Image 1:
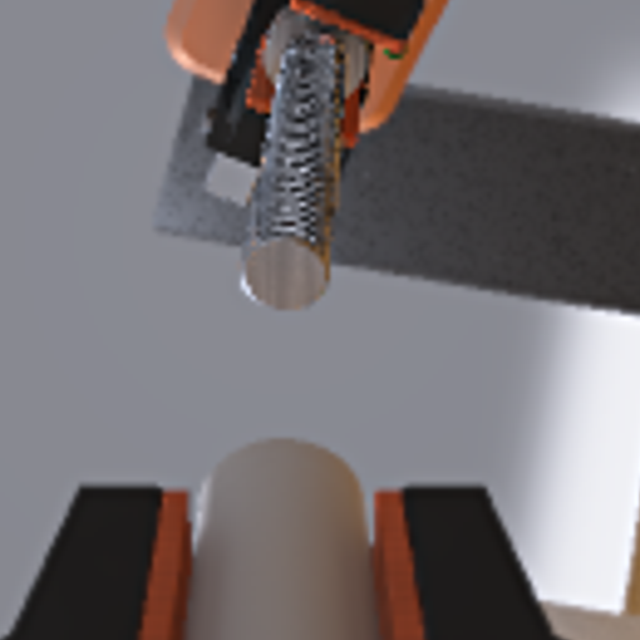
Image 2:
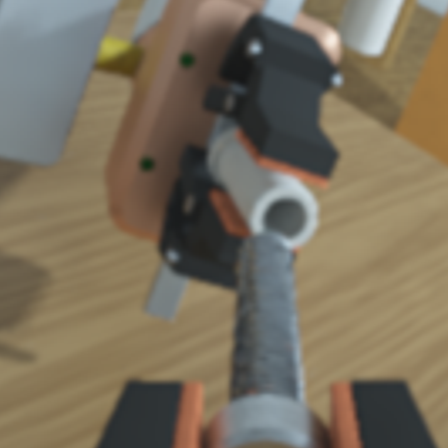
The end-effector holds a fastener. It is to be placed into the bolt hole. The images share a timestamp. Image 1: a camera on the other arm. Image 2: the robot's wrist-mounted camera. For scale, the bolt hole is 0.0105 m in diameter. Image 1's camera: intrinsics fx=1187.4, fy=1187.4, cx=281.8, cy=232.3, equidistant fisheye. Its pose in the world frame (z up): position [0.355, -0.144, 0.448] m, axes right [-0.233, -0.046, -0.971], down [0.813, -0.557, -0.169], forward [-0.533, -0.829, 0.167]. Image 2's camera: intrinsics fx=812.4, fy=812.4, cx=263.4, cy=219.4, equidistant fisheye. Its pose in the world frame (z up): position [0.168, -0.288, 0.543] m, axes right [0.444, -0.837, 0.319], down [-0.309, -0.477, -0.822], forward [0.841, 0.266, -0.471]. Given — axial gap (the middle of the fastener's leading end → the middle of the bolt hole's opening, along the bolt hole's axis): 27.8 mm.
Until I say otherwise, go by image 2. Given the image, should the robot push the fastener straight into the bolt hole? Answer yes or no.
No. Swing the fastener's rear end 13° right, pivoting on its leading end. Shift the fastener 10.7 mm right and 4.2 mm down in the image. Then push it straight in.
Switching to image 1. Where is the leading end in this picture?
[284, 276]
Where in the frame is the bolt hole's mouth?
[282, 508]
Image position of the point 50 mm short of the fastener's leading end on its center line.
[311, 83]
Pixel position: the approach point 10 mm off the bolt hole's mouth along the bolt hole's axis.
[282, 452]
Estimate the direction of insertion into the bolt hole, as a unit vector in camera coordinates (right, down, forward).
[0.00, 0.34, -0.94]
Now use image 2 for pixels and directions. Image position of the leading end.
[265, 255]
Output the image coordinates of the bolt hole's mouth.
[284, 219]
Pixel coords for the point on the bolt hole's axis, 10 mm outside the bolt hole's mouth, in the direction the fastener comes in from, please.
[296, 236]
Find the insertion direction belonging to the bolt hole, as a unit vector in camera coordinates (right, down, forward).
[-0.22, -0.35, 0.91]
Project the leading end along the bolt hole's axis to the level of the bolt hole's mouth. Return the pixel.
[236, 204]
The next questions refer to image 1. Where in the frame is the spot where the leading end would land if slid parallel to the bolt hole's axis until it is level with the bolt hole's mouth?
[284, 395]
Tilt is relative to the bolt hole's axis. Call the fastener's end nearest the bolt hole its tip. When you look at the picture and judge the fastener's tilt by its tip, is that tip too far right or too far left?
The tip is too far left.
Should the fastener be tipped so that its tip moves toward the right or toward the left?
Its tip should move toward the right.
